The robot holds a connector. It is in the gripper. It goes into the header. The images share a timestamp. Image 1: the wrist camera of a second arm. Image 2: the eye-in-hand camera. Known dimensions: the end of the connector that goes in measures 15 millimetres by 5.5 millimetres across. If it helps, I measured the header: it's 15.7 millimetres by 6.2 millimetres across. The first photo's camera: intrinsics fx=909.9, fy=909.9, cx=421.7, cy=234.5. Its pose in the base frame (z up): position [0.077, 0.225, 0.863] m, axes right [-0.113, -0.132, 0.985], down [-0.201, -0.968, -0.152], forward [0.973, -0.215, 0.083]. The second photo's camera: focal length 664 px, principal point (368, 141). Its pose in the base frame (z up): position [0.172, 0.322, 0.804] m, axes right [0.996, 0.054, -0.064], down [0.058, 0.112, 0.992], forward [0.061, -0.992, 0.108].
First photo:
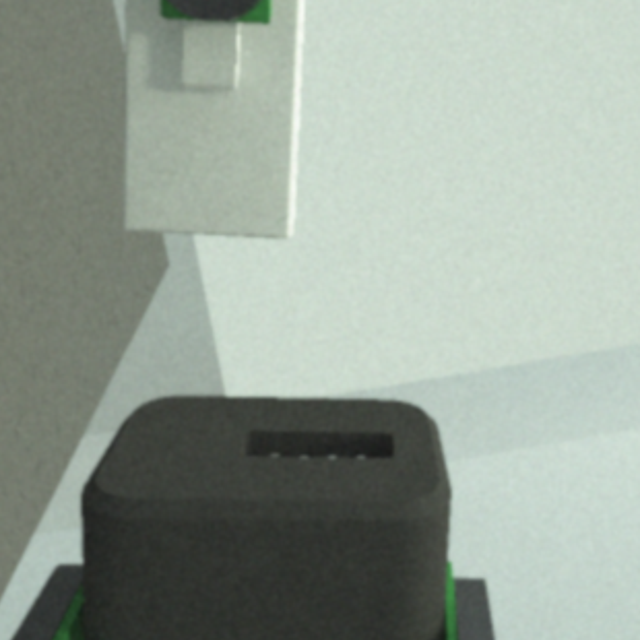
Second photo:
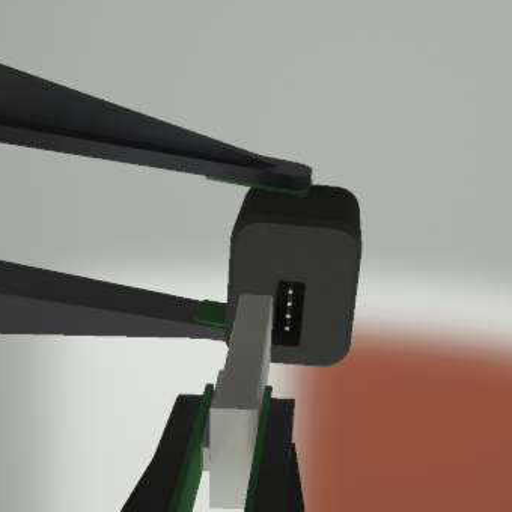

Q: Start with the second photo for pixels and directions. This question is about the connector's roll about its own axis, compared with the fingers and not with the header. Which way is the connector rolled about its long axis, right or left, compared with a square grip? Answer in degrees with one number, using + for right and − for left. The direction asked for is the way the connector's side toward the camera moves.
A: 0
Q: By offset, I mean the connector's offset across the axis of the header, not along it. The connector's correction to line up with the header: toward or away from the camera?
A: Away
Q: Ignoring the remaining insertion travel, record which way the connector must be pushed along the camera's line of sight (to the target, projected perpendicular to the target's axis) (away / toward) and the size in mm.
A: Away, 10.0 mm
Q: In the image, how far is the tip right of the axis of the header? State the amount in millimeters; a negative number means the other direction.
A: -5.6
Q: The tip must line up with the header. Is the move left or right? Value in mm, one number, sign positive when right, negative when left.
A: 5.6
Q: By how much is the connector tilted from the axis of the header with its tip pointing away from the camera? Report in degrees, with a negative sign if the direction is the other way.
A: -1
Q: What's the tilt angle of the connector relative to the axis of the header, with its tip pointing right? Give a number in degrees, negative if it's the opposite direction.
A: -1
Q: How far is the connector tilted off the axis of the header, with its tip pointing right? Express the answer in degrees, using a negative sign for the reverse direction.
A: -1
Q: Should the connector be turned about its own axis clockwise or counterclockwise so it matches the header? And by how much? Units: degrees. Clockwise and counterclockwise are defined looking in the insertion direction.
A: clockwise, 2°
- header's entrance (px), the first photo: (318, 444)
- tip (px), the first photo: (210, 230)
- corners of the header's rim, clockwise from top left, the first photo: (245, 430), (392, 433), (395, 458), (238, 456)
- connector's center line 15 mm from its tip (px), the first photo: (215, 66)
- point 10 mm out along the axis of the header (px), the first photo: (321, 352)
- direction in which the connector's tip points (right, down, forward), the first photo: [-0.07, 0.98, 0.18]
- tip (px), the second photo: (255, 331)
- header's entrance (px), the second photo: (288, 314)
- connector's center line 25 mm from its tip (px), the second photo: (236, 437)
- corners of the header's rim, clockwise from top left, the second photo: (276, 280), (306, 282), (299, 347), (270, 345)
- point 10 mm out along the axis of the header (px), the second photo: (284, 341)
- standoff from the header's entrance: 23.3 mm
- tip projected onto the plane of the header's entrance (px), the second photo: (269, 268)
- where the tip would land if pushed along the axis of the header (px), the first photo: (209, 463)
